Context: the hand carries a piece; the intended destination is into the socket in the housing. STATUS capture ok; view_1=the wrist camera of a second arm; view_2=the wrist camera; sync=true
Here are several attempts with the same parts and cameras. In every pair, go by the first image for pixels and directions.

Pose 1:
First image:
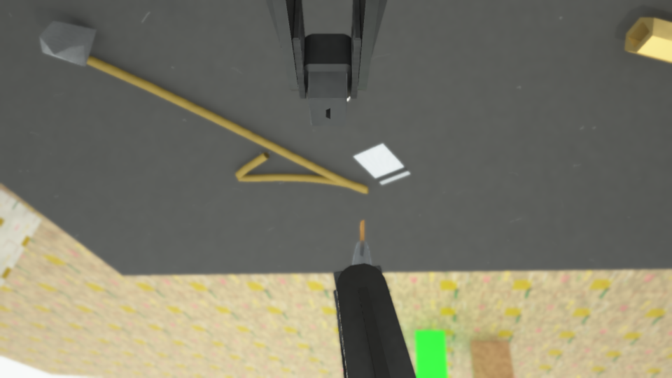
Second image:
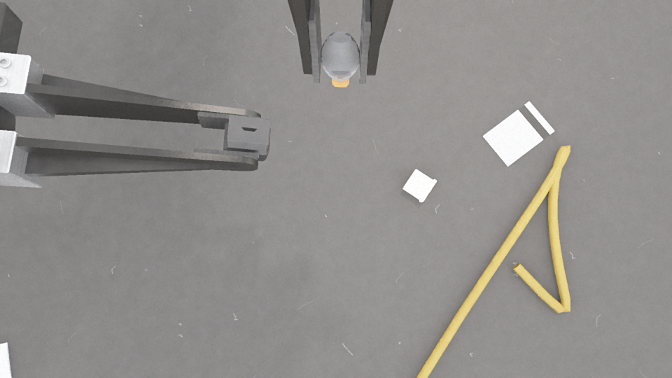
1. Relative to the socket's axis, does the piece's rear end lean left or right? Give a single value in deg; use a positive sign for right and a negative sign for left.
-2
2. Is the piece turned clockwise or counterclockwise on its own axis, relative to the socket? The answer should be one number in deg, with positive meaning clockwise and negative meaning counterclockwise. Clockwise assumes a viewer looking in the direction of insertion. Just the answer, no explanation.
0
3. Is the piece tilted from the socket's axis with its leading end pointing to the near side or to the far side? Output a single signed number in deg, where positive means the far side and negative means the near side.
16
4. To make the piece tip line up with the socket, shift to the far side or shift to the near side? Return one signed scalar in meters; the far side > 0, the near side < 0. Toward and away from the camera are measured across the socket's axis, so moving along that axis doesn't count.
-0.033
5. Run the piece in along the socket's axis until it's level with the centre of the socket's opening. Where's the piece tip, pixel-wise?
(360, 154)

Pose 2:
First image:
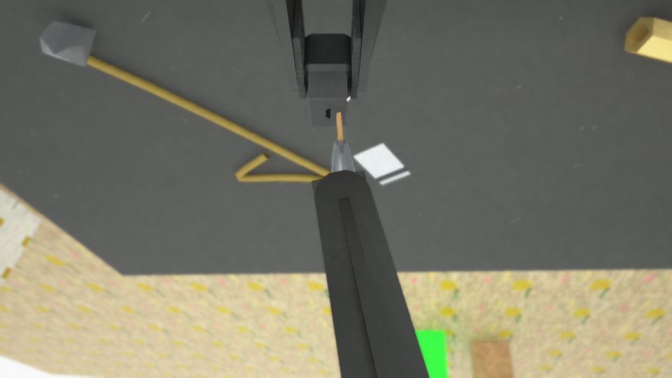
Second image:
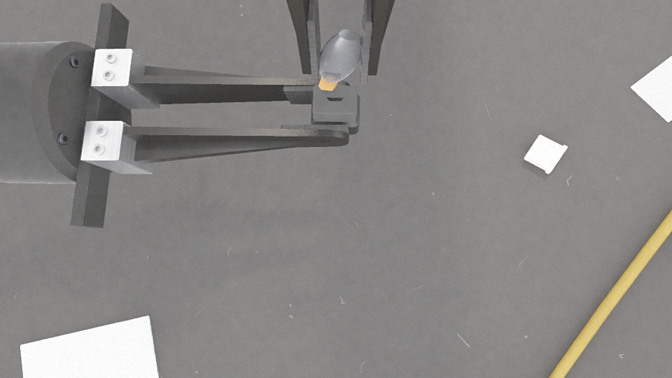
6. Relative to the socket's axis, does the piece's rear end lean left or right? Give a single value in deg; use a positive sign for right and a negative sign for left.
4
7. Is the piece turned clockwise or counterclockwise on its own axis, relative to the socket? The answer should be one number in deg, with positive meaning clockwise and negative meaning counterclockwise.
0
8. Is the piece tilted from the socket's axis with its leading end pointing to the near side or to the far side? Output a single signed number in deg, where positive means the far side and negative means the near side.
-13
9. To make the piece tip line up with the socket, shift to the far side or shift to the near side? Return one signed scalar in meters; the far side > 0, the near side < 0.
0.003
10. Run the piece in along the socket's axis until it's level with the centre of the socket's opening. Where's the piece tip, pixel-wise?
(338, 108)

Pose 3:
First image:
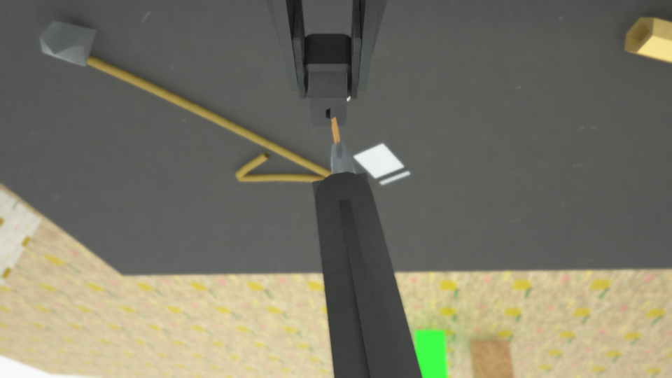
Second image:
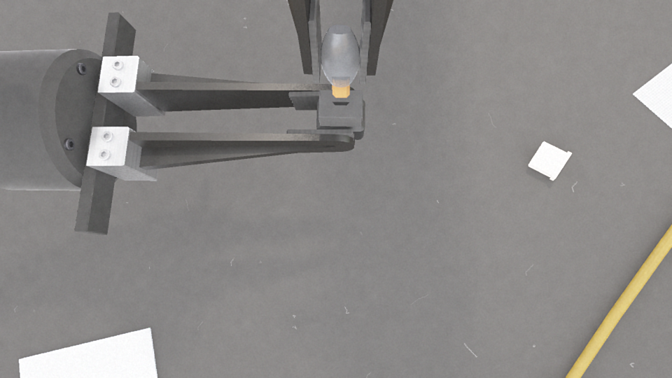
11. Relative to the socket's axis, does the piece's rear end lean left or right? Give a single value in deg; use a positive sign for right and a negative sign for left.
10
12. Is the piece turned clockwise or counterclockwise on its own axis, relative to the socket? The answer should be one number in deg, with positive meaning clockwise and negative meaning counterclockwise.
0
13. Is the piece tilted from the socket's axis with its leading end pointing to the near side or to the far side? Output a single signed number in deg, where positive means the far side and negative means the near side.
1
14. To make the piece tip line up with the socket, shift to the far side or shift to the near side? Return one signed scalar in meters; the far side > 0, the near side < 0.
0.000
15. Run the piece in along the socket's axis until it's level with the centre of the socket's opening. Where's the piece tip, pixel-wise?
(333, 113)
